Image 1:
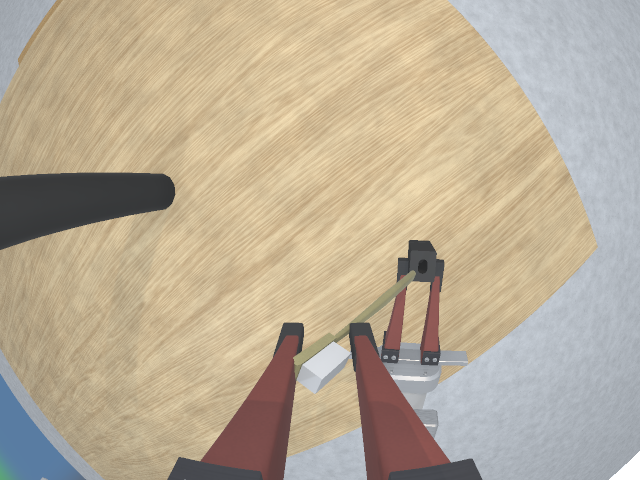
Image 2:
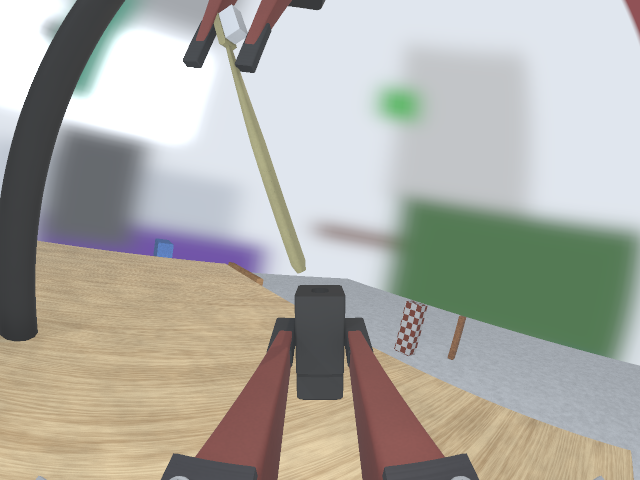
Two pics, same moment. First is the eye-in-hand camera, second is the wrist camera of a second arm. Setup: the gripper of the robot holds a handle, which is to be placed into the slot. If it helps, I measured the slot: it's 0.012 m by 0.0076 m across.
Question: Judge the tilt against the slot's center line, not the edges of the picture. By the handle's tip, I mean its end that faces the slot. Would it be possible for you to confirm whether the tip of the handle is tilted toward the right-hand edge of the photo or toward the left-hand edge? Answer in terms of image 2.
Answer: It is tilted toward the right-hand edge.
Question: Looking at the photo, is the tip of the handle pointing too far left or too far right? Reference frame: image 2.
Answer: It's pointing too far right.
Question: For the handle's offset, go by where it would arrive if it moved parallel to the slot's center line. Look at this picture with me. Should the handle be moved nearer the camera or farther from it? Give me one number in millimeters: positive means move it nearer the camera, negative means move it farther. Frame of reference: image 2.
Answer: -4.1 mm
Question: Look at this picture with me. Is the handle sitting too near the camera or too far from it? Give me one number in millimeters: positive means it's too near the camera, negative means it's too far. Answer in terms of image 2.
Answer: +4.1 mm
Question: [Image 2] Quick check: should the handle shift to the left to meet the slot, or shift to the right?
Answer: It should shift to the right.
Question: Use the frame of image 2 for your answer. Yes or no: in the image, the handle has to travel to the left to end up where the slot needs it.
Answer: No
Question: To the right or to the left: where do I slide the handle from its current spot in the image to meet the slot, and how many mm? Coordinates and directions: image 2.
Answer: To the right, 8.2 mm
